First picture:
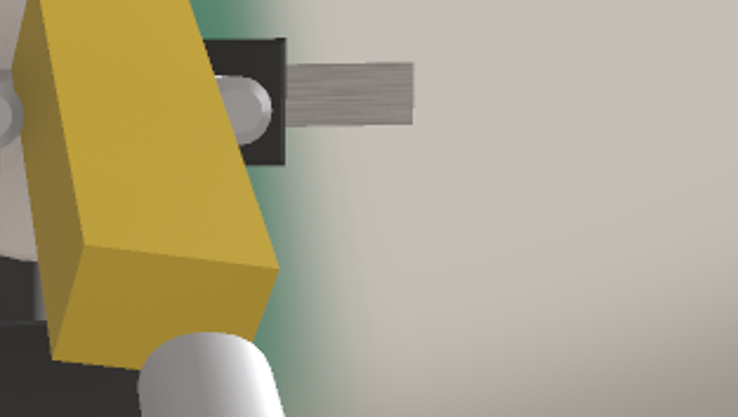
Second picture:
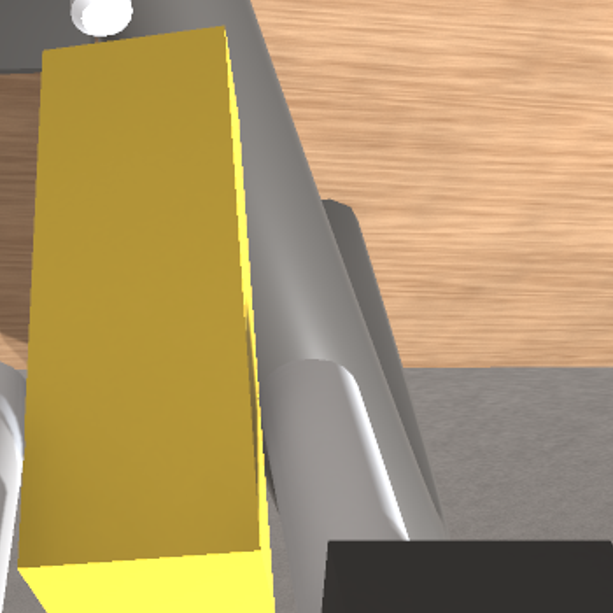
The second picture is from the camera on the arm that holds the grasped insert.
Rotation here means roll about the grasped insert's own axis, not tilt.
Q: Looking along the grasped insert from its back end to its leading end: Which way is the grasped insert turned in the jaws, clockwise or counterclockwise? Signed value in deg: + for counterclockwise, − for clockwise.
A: 10

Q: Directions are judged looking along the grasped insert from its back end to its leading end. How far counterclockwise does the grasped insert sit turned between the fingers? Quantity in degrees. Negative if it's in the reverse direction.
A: 10

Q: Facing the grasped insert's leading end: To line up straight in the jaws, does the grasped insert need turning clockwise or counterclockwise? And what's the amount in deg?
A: counterclockwise, 10 deg

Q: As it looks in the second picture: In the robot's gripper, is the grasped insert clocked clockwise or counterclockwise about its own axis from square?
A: counterclockwise
